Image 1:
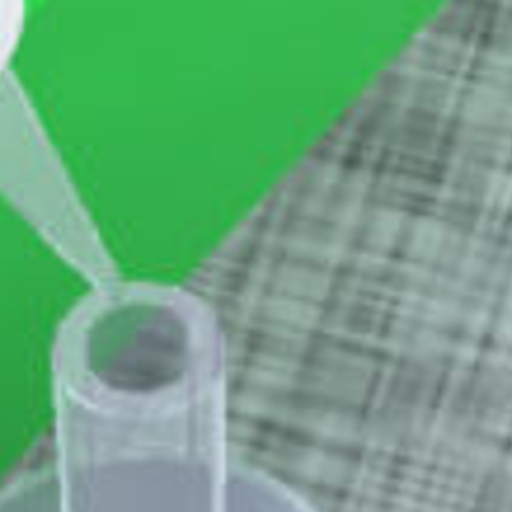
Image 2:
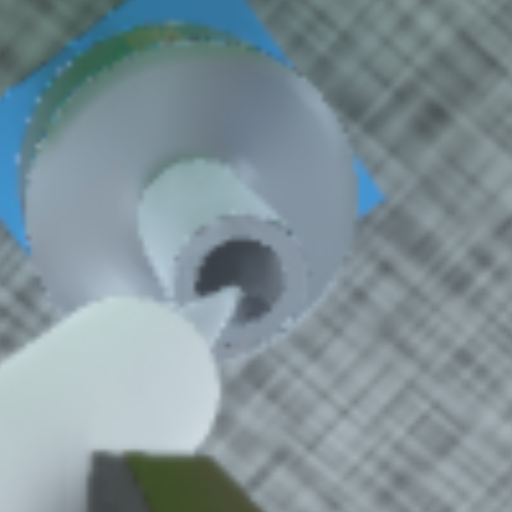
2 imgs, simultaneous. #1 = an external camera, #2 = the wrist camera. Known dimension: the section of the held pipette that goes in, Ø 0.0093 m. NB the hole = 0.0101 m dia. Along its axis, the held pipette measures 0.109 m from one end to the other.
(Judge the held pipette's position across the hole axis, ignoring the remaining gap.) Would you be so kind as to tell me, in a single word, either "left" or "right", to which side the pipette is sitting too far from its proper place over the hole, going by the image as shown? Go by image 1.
left
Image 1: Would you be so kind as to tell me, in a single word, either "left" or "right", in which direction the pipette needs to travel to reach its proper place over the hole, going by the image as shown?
right
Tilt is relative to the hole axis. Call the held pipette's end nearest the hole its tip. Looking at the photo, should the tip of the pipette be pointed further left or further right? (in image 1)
It should be pointed further left.
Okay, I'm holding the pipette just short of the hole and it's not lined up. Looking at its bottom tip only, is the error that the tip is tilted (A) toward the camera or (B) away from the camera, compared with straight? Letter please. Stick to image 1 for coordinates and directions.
B
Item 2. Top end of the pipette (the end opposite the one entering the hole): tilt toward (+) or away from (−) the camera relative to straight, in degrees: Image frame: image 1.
7°
